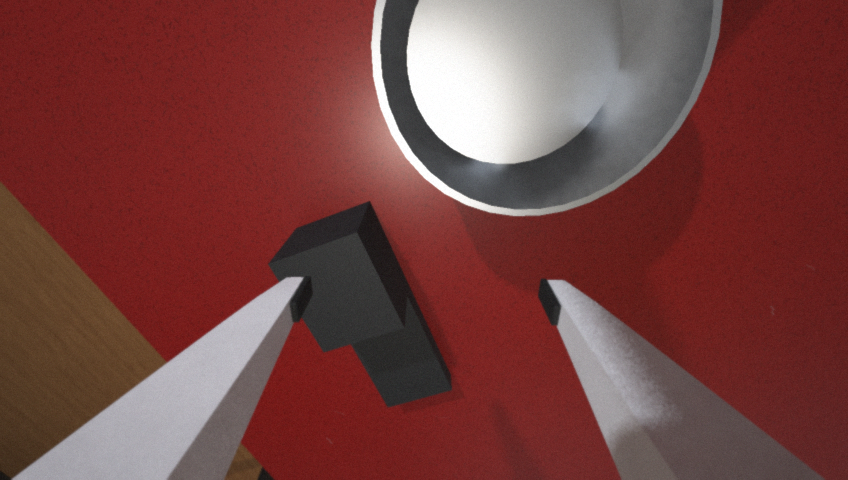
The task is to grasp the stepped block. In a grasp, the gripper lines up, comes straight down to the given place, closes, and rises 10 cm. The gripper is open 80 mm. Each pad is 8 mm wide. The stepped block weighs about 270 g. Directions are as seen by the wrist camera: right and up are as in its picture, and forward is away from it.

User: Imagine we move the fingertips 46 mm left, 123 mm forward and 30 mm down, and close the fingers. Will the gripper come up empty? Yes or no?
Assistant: No
